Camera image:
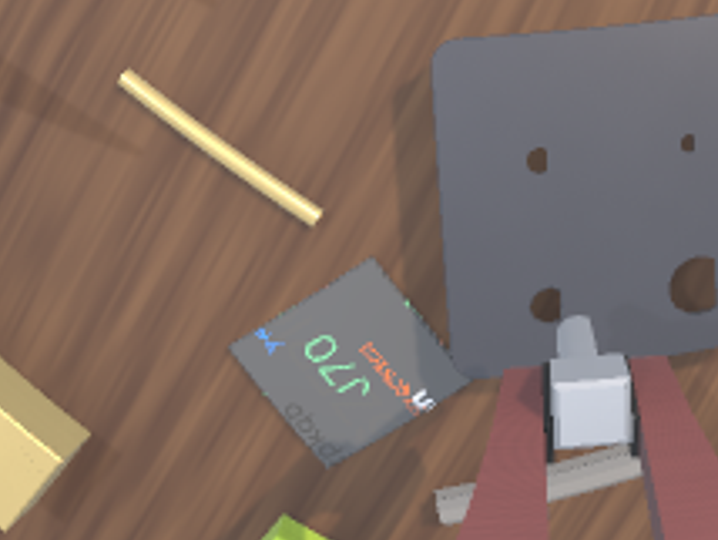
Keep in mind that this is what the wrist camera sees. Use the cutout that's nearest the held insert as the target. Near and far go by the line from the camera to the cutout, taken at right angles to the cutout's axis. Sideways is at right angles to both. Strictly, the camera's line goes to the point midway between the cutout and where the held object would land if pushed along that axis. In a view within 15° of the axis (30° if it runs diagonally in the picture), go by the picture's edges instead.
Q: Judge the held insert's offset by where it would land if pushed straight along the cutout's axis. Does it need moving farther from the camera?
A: Yes.

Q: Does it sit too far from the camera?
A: No.

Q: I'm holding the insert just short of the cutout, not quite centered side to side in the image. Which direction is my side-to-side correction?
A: Leftward.

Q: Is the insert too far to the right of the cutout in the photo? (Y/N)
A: Y

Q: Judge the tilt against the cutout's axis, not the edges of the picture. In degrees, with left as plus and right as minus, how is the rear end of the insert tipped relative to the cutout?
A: +6°
